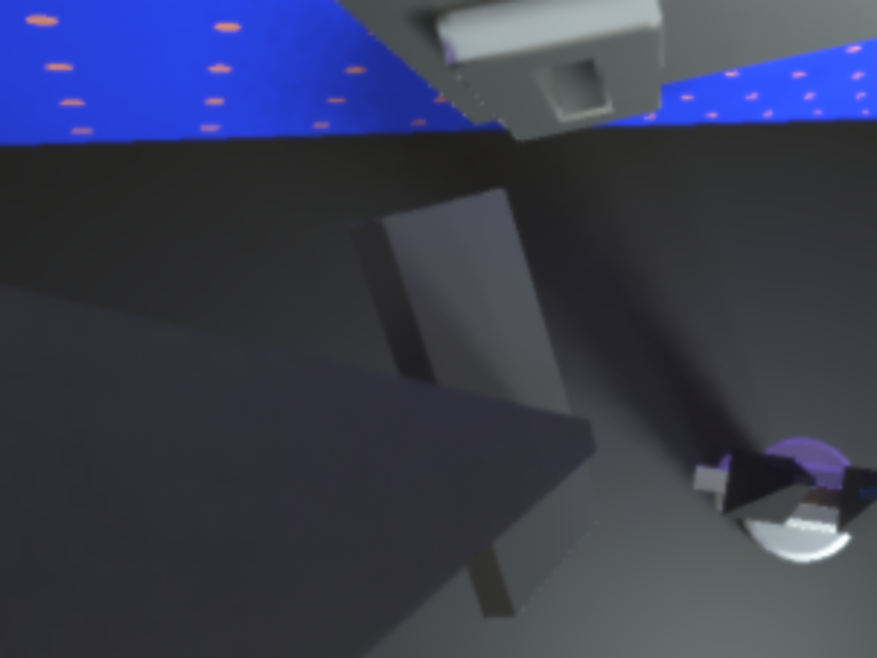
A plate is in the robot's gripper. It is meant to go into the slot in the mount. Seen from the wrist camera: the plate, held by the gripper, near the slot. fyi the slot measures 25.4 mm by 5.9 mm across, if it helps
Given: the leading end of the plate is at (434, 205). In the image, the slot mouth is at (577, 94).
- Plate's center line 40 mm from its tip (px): (531, 507)
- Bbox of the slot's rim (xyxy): [537, 60, 608, 120]
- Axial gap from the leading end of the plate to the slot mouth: 9.1 mm
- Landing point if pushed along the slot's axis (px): (413, 129)
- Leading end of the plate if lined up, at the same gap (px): (596, 168)
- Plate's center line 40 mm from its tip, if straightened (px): (520, 526)
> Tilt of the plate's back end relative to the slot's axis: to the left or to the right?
Right
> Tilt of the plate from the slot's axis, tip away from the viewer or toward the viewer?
Toward
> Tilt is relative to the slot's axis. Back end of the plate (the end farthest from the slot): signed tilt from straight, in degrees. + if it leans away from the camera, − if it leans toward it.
9°
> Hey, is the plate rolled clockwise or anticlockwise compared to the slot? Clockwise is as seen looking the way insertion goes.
Anticlockwise
